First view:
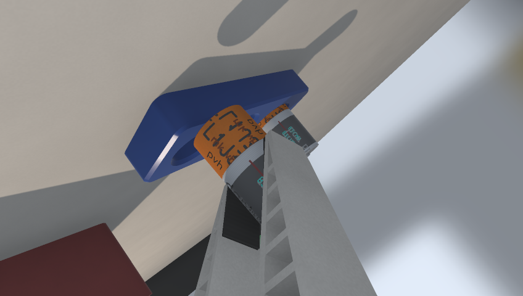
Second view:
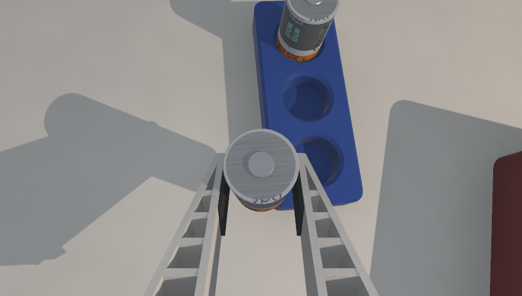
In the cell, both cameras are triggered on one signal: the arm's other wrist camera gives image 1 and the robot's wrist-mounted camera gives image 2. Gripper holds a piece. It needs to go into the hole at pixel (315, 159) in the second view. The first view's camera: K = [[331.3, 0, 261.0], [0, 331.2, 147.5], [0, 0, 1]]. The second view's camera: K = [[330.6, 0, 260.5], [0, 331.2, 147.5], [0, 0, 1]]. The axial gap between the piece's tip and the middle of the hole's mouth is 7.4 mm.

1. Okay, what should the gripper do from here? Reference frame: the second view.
Tilt the piece's tail end 5 deg to the right, pivoting on its tip. Move the piece 29.6 mm to the right and 15.1 mm toward the top of the picture. Then guide it straight in.
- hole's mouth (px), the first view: (196,147)
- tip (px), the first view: (218,126)
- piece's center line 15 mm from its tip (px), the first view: (241,152)
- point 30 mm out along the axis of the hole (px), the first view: (231,193)
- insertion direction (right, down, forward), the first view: [-0.61, -0.77, 0.16]
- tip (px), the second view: (261,184)
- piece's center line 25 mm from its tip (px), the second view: (261,176)
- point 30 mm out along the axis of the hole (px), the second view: (332,143)
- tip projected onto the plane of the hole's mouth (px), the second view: (259,186)
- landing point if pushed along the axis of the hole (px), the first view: (207,113)

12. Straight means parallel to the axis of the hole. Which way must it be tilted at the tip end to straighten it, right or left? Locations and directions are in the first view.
right
